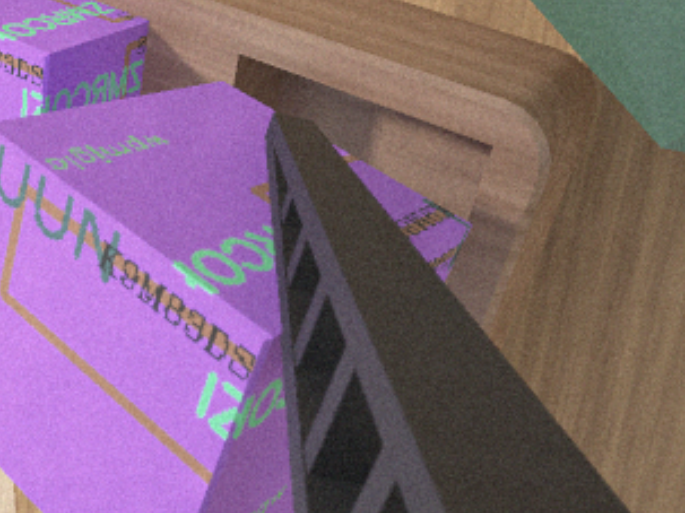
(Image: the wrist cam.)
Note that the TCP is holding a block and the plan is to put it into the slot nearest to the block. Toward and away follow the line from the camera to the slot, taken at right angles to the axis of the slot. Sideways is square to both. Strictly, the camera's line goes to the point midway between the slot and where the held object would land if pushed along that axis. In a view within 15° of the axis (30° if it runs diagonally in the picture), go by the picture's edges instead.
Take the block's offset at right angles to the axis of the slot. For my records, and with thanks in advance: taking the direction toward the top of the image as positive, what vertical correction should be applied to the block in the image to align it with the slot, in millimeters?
+2.6 mm
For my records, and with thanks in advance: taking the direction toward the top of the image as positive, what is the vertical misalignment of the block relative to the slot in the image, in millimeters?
-2.6 mm
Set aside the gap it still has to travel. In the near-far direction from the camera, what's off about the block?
It's too near the camera.
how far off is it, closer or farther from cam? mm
closer, 1.3 mm
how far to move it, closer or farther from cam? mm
farther, 1.3 mm
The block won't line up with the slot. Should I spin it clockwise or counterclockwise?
Spin it 4.9° counterclockwise.
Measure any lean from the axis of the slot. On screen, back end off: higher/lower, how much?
Higher, 9.4°
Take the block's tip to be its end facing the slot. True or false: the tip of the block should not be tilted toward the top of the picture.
False
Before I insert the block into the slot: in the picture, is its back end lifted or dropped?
Lifted
